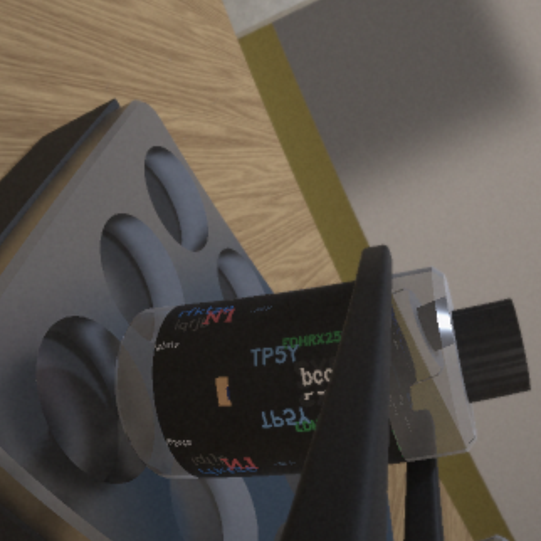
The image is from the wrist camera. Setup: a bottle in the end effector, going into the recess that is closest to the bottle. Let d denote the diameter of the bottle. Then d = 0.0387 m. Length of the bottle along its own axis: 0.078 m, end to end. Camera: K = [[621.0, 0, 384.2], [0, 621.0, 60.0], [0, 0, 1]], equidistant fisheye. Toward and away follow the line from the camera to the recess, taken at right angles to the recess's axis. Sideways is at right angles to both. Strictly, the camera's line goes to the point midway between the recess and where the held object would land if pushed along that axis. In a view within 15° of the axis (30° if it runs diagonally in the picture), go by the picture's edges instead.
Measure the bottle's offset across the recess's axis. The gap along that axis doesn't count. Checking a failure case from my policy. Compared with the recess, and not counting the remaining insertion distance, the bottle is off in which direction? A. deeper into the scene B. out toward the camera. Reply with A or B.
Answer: A
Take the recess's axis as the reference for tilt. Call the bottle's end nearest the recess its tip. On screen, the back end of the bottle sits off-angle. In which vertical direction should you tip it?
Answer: Up
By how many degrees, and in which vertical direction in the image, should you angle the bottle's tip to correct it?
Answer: 12° down
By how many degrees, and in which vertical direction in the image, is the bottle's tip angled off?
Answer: 12° up
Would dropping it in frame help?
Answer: No
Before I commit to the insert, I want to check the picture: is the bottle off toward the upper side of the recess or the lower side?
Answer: It's off toward the lower side in the picture.
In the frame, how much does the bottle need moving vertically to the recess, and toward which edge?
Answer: 2 mm, toward the top edge
